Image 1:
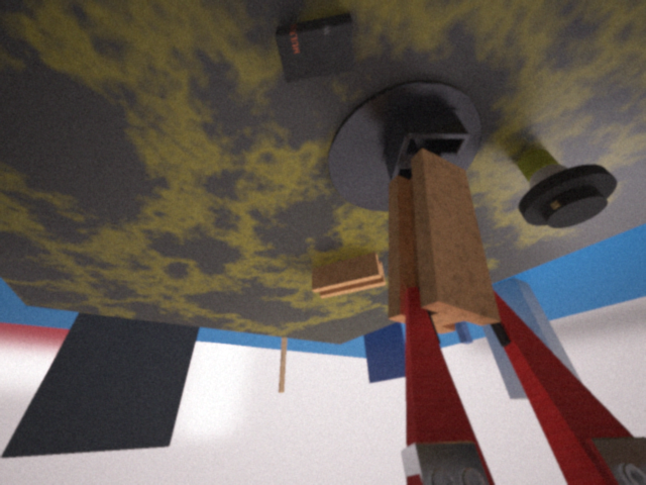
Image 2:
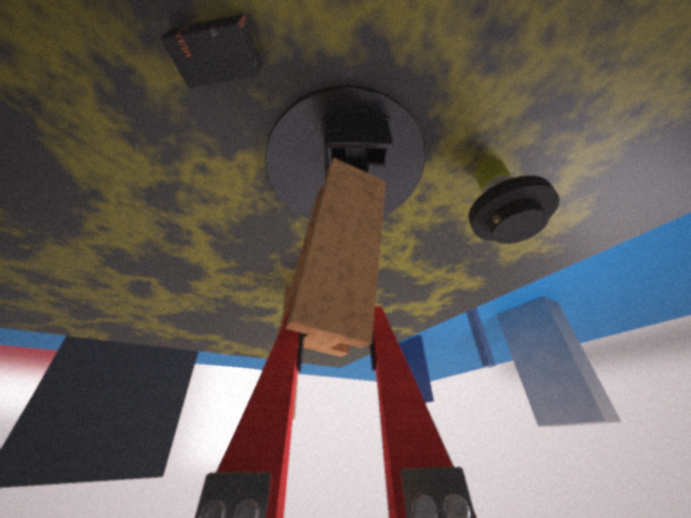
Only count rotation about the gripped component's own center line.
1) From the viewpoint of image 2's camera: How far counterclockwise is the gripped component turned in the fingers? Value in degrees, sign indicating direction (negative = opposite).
-21

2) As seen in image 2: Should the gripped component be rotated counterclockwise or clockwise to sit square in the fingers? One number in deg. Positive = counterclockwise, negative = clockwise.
21
